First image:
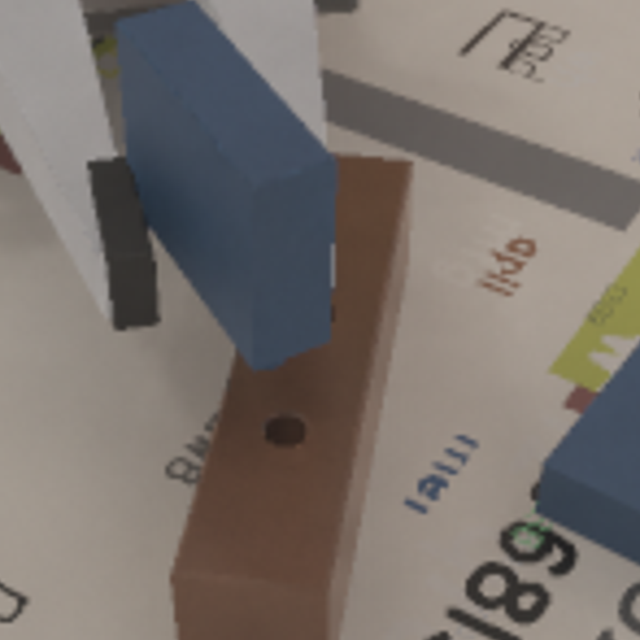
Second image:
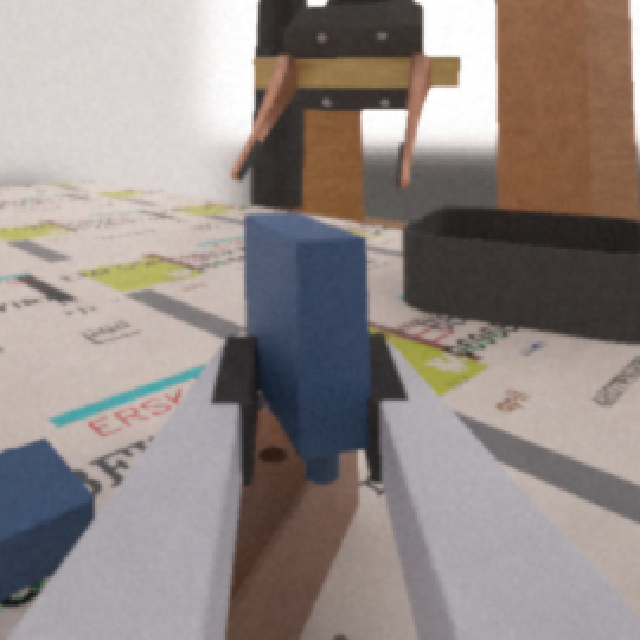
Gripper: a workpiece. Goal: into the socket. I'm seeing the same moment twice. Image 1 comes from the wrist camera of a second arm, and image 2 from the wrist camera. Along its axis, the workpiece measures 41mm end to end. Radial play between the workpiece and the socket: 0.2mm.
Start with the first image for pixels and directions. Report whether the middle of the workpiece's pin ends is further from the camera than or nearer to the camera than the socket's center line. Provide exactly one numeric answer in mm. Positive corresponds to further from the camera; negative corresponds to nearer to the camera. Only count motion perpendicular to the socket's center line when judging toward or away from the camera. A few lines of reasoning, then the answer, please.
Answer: The first image: lower end at (226, 304), socket at (300, 369)
The second image: lower end at (299, 440), socket at (247, 486)
Let g be the gap along the axis, d the offset away from the first image's camera, and s the offset to the right in the first image
s ≈ -11.0 mm
In the first image it looks 10.2 mm out along the axis: 0.71 g + 0.7 d + 0.02 s = 10.2
In the second image it looks 7.0 mm out along the axis: 0.86 g - 0.5 d + 0.12 s = 7.0
Solving: g = 11.5 mm, d = 3.2 mm
=> 3.2

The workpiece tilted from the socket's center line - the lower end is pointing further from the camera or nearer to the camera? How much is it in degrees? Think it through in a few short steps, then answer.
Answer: If it were straight, the workpiece would be seen about 48° from end-on
It's seen about 46° from end-on
Its back end leans 48 - 46 = 2° nearer to the camera, so its lower end points further from the camera
=> 2 deg further

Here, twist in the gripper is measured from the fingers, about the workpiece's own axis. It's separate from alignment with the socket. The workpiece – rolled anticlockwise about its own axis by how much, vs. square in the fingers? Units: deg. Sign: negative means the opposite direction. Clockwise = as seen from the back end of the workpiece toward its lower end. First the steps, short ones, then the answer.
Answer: Across its lower end, its midline runs from (209, 310) to (243, 298)
Square in the fingers, that would run from (207, 307) to (245, 301)
So it's rolled about 16° anticlockwise
=> 16

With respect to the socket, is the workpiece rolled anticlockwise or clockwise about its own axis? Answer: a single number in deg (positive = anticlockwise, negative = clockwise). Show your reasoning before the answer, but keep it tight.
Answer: Across its lower end, its midline runs from (209, 310) to (243, 298)
Matched to the socket, that would run from (207, 301) to (245, 306)
So it's rolled about 39° anticlockwise
=> 39

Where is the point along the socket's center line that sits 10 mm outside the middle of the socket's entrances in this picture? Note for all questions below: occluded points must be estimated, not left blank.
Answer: (299, 322)

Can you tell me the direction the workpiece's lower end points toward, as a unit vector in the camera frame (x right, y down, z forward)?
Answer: [-0.04, 0.70, 0.72]

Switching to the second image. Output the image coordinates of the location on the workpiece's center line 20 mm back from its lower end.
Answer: (297, 332)

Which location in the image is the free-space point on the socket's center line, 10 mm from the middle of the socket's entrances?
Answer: (247, 434)

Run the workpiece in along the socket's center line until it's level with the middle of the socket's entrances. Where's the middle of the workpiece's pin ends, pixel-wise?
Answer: (299, 503)

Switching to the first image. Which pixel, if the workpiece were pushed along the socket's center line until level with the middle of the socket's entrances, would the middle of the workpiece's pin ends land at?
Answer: (230, 358)

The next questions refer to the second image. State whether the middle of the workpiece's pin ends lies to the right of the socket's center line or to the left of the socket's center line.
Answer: Right
